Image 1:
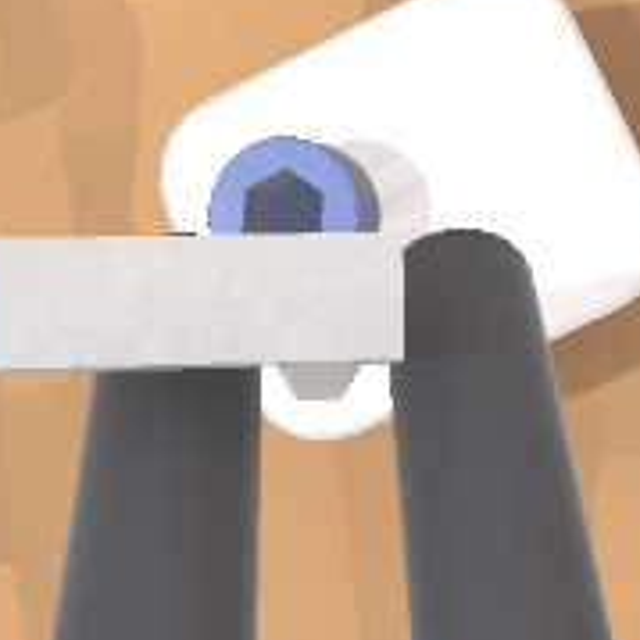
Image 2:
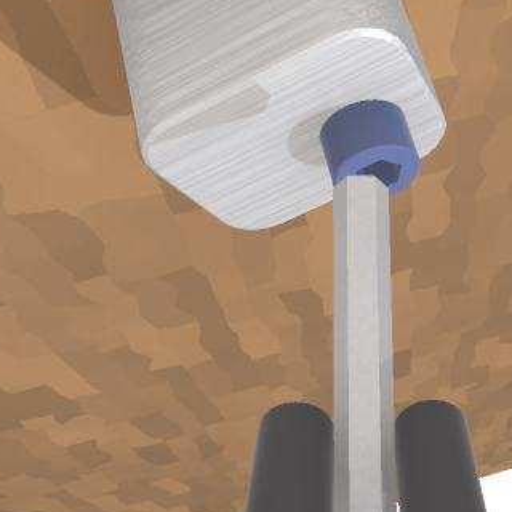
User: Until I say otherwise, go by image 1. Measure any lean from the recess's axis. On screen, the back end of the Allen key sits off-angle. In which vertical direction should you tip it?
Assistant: Down
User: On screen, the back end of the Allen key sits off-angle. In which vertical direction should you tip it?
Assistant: Down
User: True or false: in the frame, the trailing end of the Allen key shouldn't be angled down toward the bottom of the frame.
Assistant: False
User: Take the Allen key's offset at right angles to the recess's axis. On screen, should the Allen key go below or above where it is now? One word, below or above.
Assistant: above
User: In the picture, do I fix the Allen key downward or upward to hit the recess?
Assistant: Fix it upward in the picture.
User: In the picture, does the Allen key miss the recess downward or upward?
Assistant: It misses downward in the picture.
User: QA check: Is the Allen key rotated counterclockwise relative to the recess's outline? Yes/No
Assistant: No
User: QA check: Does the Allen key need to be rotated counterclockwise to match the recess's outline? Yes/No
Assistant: Yes
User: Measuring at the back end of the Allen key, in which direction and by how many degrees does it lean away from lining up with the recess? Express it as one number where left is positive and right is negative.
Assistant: -14°
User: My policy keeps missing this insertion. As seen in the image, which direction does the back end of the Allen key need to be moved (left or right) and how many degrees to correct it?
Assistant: Left, 14 degrees
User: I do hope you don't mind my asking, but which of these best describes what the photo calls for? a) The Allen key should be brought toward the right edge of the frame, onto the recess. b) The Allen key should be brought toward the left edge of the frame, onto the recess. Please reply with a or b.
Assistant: b
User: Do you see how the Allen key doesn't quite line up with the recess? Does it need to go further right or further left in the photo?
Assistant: It needs to go further left.
